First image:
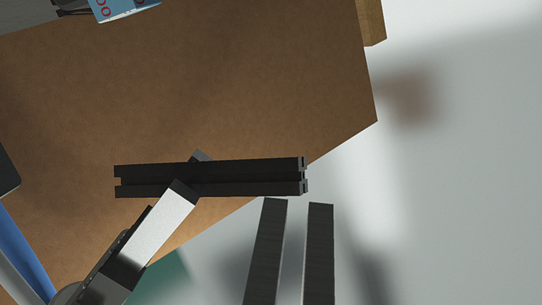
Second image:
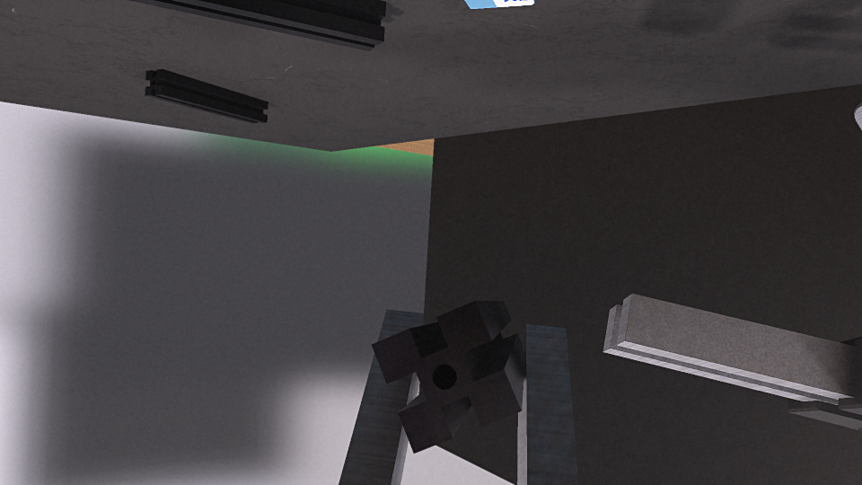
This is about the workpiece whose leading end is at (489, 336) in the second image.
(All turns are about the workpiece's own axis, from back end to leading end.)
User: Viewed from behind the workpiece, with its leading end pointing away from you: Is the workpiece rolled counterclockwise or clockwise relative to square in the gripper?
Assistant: Counterclockwise
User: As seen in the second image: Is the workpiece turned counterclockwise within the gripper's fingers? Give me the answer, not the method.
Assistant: Yes
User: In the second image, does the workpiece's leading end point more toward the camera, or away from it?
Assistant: Away
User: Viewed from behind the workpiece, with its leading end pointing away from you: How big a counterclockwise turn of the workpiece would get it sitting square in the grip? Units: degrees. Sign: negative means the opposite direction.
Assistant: -29
